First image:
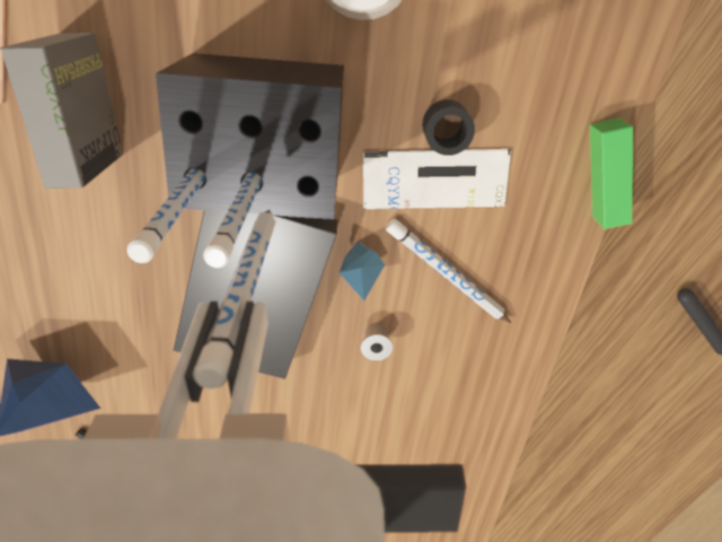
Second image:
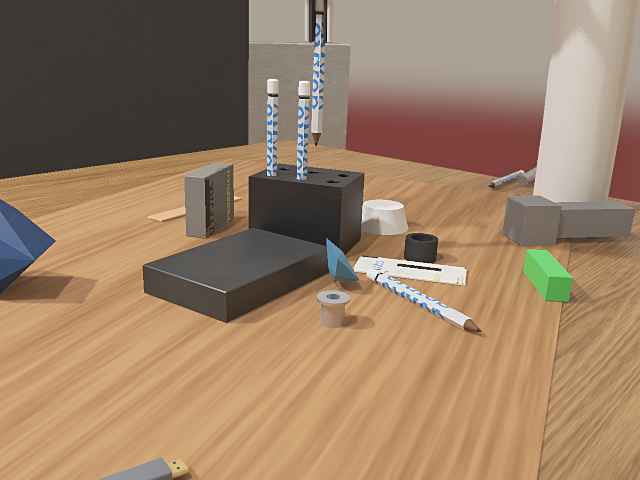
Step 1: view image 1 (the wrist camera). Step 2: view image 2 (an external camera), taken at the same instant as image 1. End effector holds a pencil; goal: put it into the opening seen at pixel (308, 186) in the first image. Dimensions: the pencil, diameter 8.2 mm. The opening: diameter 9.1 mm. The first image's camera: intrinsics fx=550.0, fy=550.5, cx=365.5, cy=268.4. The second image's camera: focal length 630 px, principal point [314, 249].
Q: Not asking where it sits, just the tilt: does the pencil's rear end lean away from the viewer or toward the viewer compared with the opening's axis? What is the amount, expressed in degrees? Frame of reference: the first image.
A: 0 degrees

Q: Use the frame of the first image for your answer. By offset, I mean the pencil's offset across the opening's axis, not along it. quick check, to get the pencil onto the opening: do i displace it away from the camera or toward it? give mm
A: toward the camera, 5.0 mm

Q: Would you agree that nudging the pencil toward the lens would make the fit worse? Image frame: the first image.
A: No

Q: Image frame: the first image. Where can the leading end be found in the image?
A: [269, 210]

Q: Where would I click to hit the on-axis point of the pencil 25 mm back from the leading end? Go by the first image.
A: [259, 237]

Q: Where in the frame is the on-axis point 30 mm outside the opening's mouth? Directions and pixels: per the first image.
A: [302, 213]

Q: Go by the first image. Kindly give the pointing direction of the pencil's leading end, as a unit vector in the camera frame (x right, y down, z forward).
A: [-0.01, -0.49, 0.87]

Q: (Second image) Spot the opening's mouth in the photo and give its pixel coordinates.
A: [332, 181]

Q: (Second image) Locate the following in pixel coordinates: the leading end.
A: [316, 146]

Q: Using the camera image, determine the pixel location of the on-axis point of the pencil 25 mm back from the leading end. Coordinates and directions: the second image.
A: [317, 112]

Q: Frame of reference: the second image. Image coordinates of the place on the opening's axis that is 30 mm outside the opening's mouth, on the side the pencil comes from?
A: [334, 141]

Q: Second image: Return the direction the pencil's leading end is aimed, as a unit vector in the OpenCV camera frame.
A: [-0.04, 0.95, 0.32]

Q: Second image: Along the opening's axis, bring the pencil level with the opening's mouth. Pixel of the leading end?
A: [314, 180]

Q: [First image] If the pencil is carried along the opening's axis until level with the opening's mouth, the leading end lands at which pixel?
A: [277, 188]

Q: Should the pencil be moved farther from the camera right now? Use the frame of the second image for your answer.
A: No

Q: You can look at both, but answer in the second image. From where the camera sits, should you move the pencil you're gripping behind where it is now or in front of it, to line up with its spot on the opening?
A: In front

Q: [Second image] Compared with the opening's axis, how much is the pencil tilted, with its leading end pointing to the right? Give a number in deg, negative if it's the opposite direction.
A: 0
